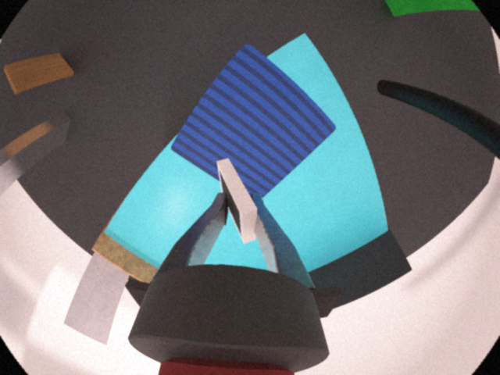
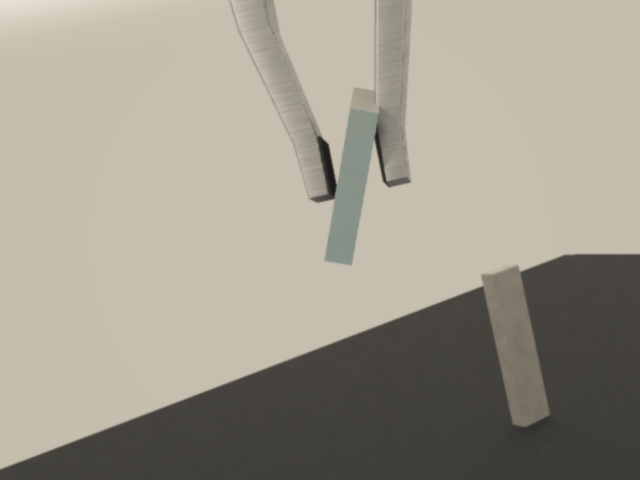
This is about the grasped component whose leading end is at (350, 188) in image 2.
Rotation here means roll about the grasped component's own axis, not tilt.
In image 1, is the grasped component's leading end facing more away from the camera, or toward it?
away
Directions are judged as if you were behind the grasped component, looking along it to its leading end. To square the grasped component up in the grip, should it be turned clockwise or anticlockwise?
clockwise
